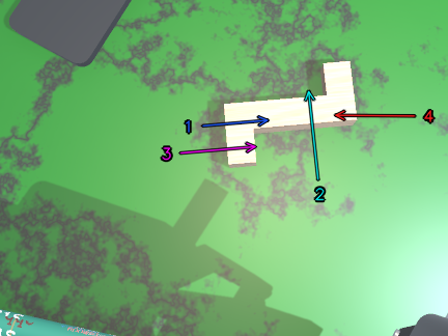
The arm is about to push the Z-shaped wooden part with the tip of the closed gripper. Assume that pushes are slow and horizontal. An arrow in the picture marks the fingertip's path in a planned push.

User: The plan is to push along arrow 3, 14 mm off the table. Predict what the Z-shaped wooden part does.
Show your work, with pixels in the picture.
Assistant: The push goes from [180, 153] to [255, 146].
In the picture, it goes mostly right.
The center of mass is at [289, 114].
The push's line passes below the center of mass.
Pushing right, below the center of mass, turns it counterclockwise.
Answer: It slides, and turns counterclockwise by about 10° (seen from above).
